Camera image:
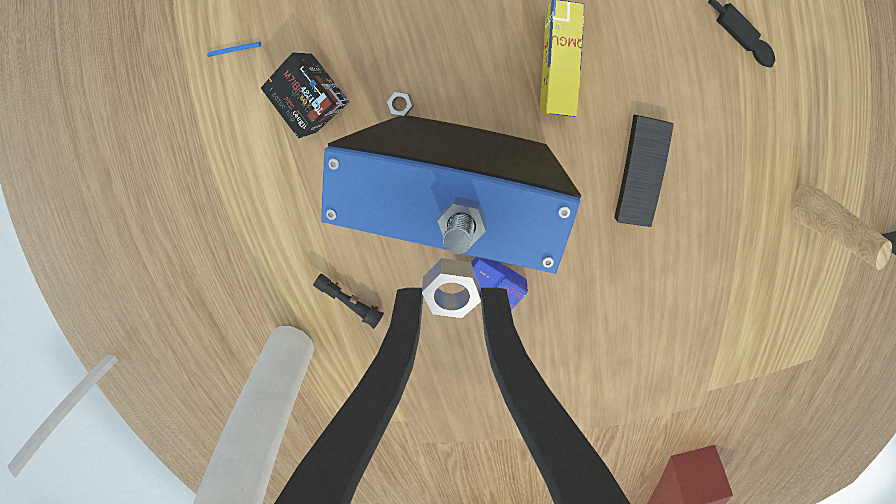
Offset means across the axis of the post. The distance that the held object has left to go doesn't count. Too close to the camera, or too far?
Too far.

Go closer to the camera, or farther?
Closer.

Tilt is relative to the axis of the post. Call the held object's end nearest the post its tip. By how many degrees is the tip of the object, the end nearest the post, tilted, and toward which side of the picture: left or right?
8.7° to the left
